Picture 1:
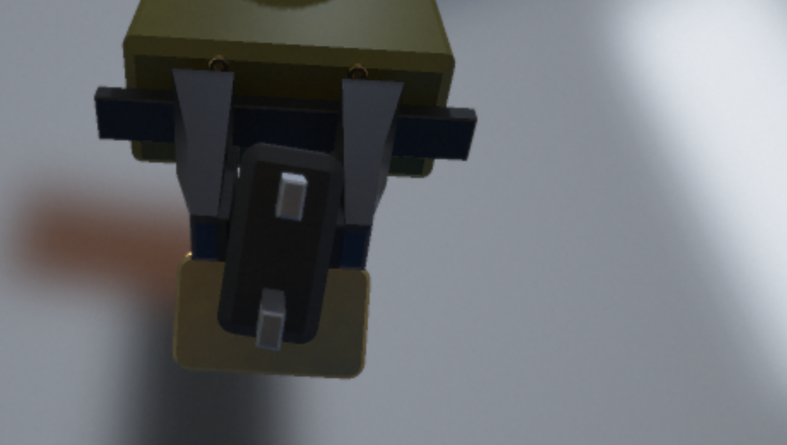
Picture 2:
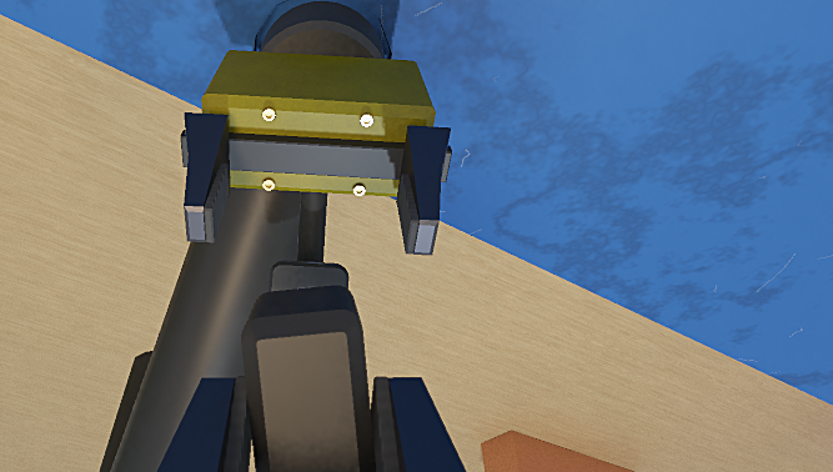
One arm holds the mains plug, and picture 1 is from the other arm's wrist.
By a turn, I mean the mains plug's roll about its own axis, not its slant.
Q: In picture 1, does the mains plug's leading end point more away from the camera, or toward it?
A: Toward

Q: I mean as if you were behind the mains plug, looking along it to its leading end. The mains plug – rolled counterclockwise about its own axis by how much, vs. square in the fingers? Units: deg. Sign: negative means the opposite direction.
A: 6

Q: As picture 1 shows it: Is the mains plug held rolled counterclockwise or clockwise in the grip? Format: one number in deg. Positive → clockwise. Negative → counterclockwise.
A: 6

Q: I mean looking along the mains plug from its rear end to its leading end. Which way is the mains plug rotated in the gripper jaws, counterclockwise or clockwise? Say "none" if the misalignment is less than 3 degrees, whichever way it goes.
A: Counterclockwise

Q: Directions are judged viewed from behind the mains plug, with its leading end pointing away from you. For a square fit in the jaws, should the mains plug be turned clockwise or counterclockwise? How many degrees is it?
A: 6 degrees clockwise
